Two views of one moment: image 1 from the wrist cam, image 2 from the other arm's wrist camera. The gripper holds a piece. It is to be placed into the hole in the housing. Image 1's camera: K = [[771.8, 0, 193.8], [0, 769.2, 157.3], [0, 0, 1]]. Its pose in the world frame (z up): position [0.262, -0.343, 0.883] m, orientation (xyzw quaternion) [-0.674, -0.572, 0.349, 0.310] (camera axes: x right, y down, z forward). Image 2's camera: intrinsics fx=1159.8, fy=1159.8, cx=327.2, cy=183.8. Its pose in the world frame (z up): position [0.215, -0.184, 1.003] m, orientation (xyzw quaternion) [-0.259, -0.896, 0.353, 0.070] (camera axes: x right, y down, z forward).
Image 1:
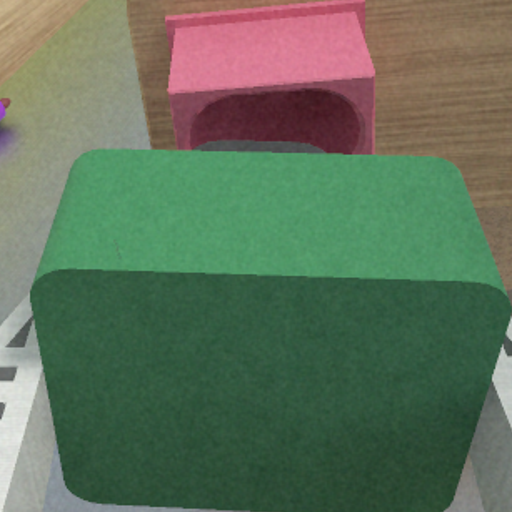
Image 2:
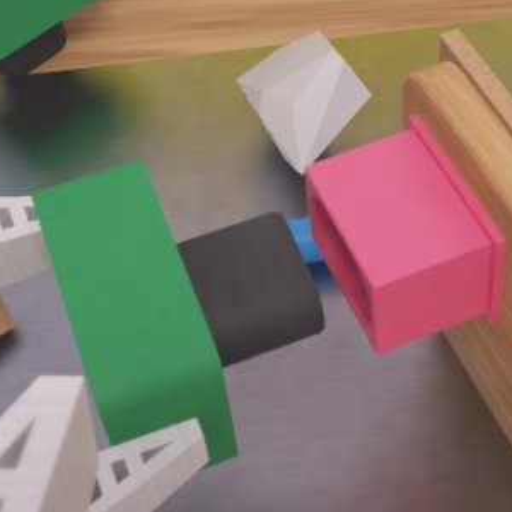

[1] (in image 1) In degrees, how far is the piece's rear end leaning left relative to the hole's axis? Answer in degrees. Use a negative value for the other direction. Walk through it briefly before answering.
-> Leading end at [257, 179]
50 mm back along its center line: [260, 406]
If it were straight, that would be at [270, 407]
The difference has a component of 9.6 px left
At about 7.71 px/mm, that's 9.6 / 7.71 = 1.2 mm
Its rear end leans asin(1.2 / 50) = 1° that way, so its leading end points right
Answer: +1

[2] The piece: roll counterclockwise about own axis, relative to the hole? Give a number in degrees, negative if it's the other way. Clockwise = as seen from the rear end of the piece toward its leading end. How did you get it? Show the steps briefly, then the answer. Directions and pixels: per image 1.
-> Across its leading end, its midline runs from [178, 177] to [337, 181]
Matched to the hole, that would run from [179, 184] to [337, 174]
So it's rolled about 6° clockwise
Answer: -6

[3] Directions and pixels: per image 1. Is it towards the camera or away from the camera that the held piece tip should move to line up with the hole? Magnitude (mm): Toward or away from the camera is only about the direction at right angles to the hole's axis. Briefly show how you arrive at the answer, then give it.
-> Image 1: leading end at [257, 179], hole at [274, 139]
Image 2: leading end at [300, 269], hole at [339, 260]
Let g be the gap along the axis, d the offset away from image 1's camera, and s the offset to the right in image 1
s ≈ -3.6 mm
In image 1 it looks 7.0 mm out along the axis: 0.55 g + 0.83 d + 0.02 s = 7.0
In image 2 it looks 8.8 mm out along the axis: 0.98 g + 0.17 d - 0.13 s = 8.8
Solving: g = 7.9 mm, d = 3.3 mm
Answer: towards, 3.3 mm

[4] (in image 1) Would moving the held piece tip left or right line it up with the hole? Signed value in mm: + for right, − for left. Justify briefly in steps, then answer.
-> Leading end at [257, 179], hole at [274, 139]
Gap along the axis ≈ 8.0 mm
Pushed straight in, it lands at [256, 154]
Its miss has a component of 19.1 px left
Scale that way ≈ 5.28 px/mm
Offset = 19.1 / 5.28 = 3.6 mm
Answer: +3.6
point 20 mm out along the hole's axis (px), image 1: [280, 205]
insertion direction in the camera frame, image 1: [0.03, -0.57, 0.82]
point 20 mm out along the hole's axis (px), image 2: [255, 291]
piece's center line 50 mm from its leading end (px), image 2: [83, 345]
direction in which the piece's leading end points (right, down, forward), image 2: [0.93, -0.31, 0.21]
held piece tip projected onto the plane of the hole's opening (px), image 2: [333, 257]
